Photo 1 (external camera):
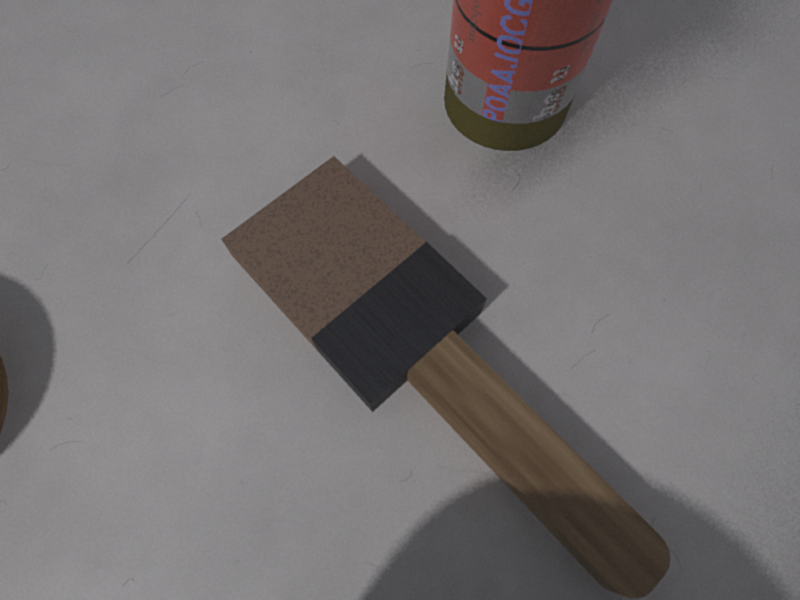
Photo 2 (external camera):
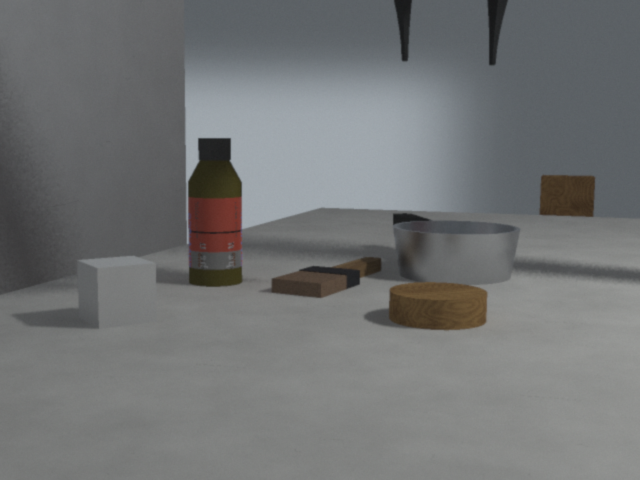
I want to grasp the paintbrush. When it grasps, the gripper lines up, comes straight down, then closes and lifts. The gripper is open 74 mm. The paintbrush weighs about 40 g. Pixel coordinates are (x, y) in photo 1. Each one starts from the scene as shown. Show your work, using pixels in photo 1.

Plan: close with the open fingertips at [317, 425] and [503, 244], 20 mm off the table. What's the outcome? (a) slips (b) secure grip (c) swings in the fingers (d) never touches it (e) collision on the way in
Way in: clear.
Between the pads: nothing. They close 7 mm short of it.
Answer: d

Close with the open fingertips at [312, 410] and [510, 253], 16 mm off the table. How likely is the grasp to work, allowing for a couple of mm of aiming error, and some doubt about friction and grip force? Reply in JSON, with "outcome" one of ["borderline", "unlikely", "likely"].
Way in: clear.
Between the pads: nothing. They close 3 mm short of it.
Answer: {"outcome": "unlikely"}

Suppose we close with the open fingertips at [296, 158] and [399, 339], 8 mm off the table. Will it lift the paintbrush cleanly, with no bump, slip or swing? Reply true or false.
Way in: a finger hits the paintbrush at [404, 331].
Answer: false

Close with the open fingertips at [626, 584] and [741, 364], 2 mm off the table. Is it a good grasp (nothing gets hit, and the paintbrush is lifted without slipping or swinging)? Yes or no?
Way in: a finger hits the paintbrush at [645, 595].
Answer: No

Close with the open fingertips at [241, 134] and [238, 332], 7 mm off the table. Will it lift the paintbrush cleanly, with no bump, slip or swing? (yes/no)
Way in: clear.
The fingers overlap it by 5 mm from their tips.
They only catch its edge, so the first finger pushes it aside.
Answer: no
